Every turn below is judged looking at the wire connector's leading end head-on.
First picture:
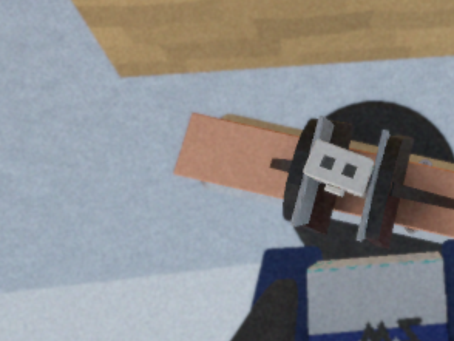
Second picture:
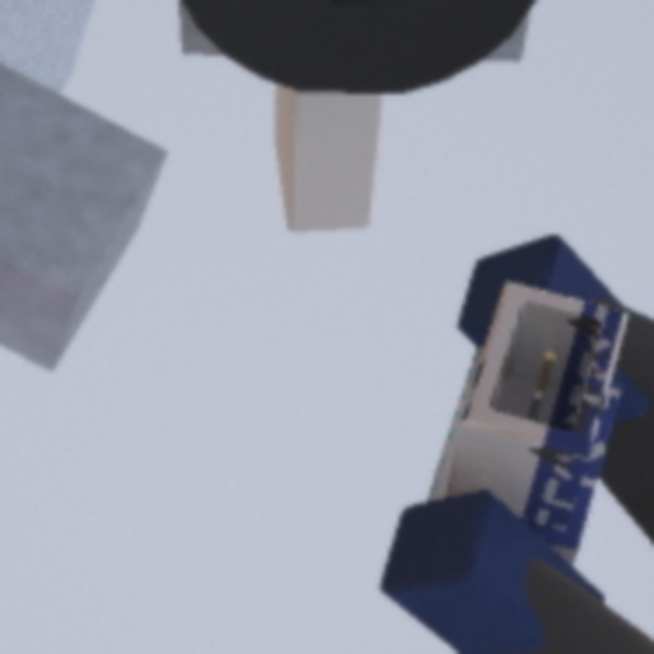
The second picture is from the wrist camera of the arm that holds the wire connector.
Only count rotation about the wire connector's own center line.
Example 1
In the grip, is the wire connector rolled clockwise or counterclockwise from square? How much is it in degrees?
clockwise, 7 degrees

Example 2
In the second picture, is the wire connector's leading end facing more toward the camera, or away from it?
away
